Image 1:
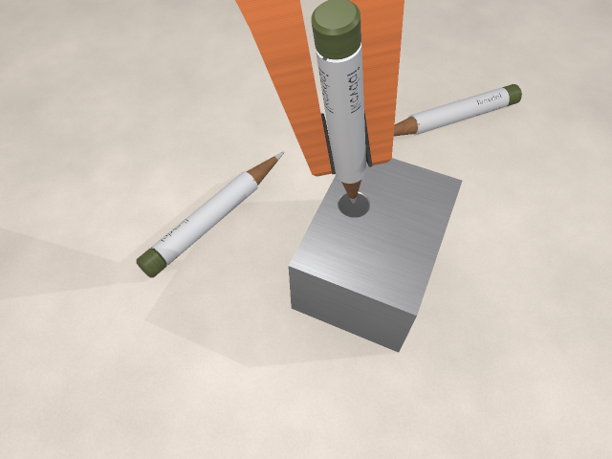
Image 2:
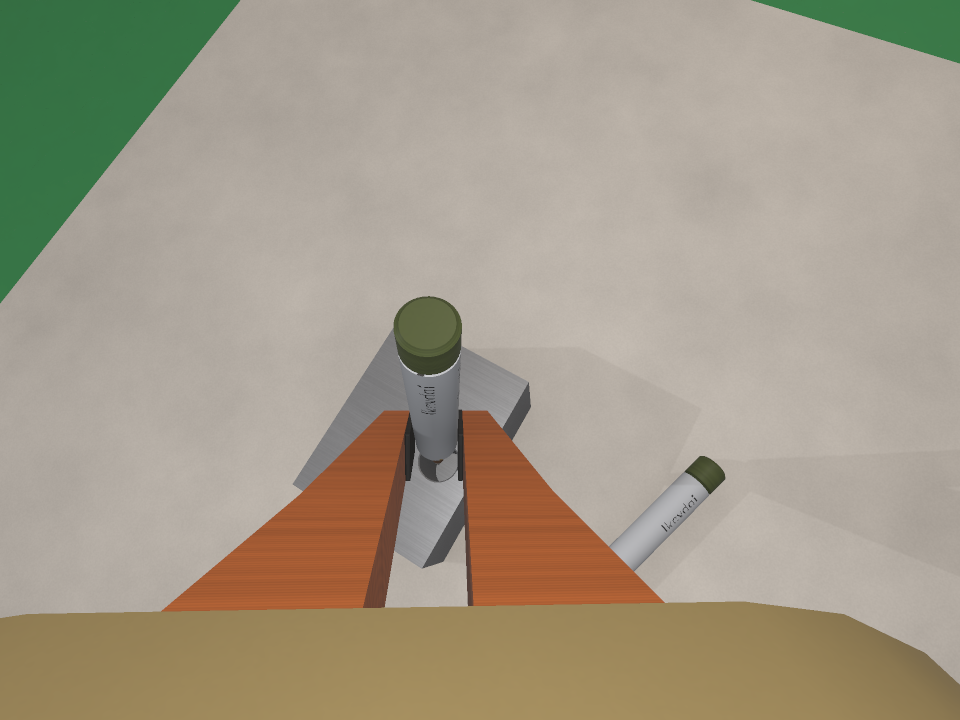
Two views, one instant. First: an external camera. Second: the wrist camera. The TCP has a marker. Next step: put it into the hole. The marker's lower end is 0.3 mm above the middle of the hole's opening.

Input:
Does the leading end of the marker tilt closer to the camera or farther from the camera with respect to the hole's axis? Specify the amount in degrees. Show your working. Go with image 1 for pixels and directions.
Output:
Leading end at (353, 202)
50 mm back along its center line: (346, 134)
If it were straight, that would be at (365, 116)
The difference has a component of 17.8 px closer to the camera
At about 2.12 px/mm, that's 17.8 / 2.12 = 8.4 mm
Its tail end leans asin(8.4 / 50) = 10° that way, so its leading end points farther from the camera
Answer: farther, 10 degrees

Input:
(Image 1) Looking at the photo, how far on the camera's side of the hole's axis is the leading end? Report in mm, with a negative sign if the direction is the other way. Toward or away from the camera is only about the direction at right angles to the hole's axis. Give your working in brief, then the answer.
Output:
Image 1: leading end at (353, 202), hole at (353, 204)
Image 2: leading end at (438, 463), hole at (438, 461)
Let g be the gap along the axis, d the offset away from image 1's camera, and s the offset to the right in image 1
s ≈ -0.2 mm
In image 1 it looks 0.7 mm out along the axis: 0.59 g + 0.81 d = 0.7
In image 2 it looks 0.6 mm across the axis (down is positive): 0.95 d + 0.3 s = 0.6
Solving: g = 0.2 mm, d = 0.7 mm
Answer: -0.7

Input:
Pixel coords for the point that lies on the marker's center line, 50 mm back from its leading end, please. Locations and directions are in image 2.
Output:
(434, 415)

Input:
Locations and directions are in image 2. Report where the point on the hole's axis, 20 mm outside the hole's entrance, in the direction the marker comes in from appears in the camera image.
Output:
(427, 453)

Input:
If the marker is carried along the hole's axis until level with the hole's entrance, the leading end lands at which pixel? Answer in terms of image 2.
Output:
(438, 463)

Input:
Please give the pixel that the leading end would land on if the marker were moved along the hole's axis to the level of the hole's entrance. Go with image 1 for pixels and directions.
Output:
(353, 202)
